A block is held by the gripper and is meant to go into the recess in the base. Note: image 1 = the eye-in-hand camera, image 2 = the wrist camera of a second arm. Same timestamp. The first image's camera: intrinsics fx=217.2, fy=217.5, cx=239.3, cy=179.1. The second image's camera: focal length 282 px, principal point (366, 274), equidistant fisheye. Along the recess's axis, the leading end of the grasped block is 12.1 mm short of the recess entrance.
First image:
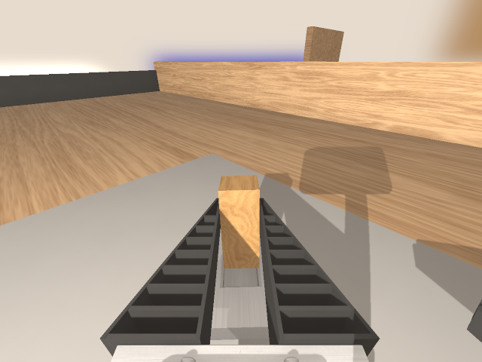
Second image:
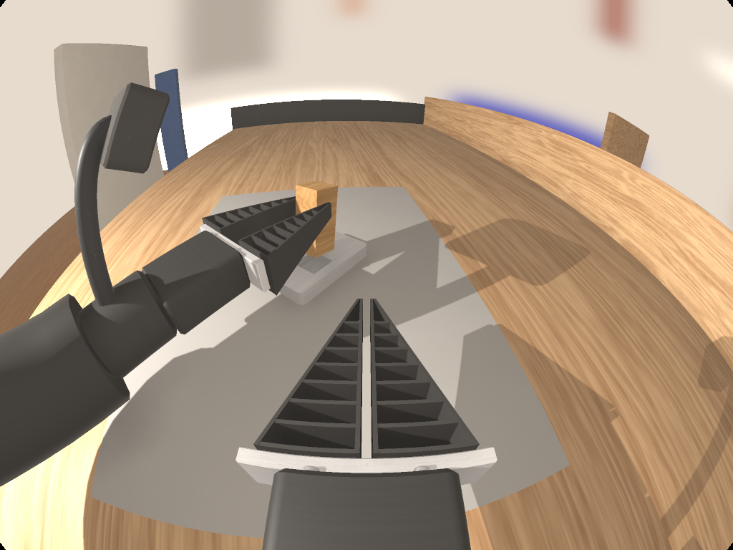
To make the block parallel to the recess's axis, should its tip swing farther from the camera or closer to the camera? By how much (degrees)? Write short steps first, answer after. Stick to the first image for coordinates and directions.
If it were straight, the block would be seen about 42° from end-on
It's seen about 49° from end-on
Its rear end leans 49 - 42 = 7° farther from the camera, so its tip points closer to the camera
Final answer: Farther, 7°

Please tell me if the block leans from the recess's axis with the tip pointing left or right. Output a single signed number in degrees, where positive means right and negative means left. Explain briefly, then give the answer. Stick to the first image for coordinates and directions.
Tip at (241, 255)
50 mm back along its center line: (239, 200)
If it were straight, that would be at (241, 205)
The difference has a component of 1.5 px left
At about 1.41 px/mm, that's 1.5 / 1.41 = 1.1 mm
Its rear end leans asin(1.1 / 50) = 1° that way, so its tip points right
Final answer: 1

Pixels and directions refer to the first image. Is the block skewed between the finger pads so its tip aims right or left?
Right

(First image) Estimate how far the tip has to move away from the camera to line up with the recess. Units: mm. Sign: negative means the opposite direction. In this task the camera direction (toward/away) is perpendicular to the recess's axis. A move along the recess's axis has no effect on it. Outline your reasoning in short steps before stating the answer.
The first image: tip at (241, 255), recess at (240, 269)
The second image: tip at (315, 249), recess at (313, 260)
Let g be the gap along the axis, d the offset away from the first image's camera, and s the offset to the right in the first image
s ≈ 0.8 mm
In the first image it looks 9.9 mm out along the axis: 0.63 g + 0.78 d = 9.9
In the second image it looks 2.7 mm across the axis (right is positive): 0.73 d + 0.68 s = 2.7
Solving: g = 12.1 mm, d = 3.0 mm
Final answer: -3.0

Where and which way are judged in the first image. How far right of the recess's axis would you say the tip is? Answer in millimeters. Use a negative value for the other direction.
0.8
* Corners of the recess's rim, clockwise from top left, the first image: (224, 256), (255, 255), (259, 284), (222, 285)
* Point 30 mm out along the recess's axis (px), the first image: (240, 242)
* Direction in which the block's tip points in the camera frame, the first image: [0.03, 0.93, 0.37]
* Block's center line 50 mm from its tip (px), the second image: (316, 200)
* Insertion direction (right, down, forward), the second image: [-0.04, 0.79, 0.61]
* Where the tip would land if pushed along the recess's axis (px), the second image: (315, 259)
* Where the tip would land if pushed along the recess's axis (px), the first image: (241, 266)
